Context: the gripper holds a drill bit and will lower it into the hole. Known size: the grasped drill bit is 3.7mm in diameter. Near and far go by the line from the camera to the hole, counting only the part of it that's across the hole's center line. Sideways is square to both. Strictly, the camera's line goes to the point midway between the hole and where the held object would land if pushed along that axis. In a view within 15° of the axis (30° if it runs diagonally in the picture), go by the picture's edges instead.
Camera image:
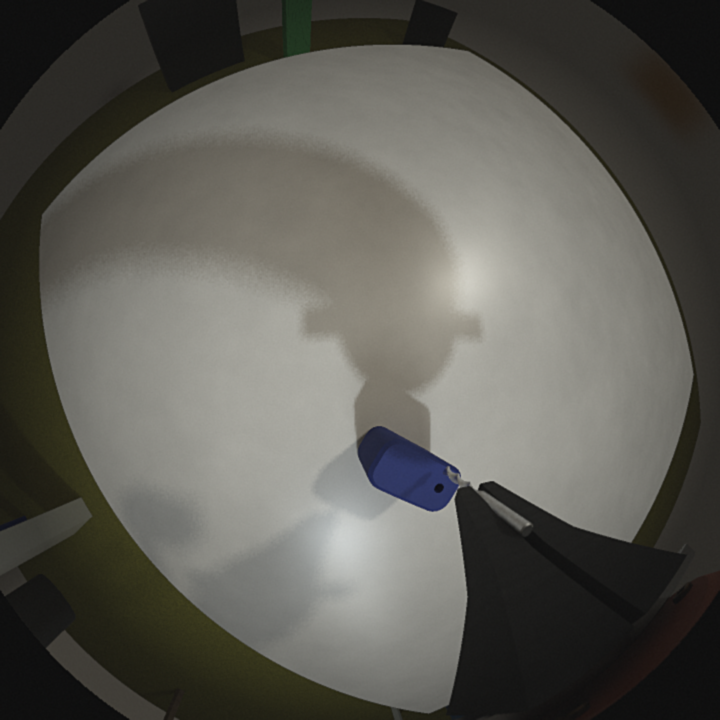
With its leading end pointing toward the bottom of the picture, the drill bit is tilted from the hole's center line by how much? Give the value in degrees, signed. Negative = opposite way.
-2
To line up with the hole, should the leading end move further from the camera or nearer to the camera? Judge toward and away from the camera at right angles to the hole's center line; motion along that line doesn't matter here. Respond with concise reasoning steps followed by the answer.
Leading end at (446, 470), hole at (439, 488)
Gap along the axis ≈ 6.9 mm
Pushed straight in, it lands at (439, 465)
Its miss has a component of 14.2 px nearer to the camera
Scale that way ≈ 1.98 px/mm
Offset = 14.2 / 1.98 = 7.2 mm
Answer: Further
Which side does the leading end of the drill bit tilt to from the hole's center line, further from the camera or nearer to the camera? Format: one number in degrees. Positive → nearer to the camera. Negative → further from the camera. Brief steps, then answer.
If it were straight, the drill bit would be seen about 31° from end-on
It's seen about 29° from end-on
Its tail end leans 31 - 29 = 2° nearer to the camera, so its leading end points further from the camera
Answer: -2
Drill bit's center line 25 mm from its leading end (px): (475, 492)
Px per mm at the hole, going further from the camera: 1.9
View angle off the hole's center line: 33°
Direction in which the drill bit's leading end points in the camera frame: [-0.07, 0.10, 0.99]
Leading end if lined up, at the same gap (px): (445, 494)
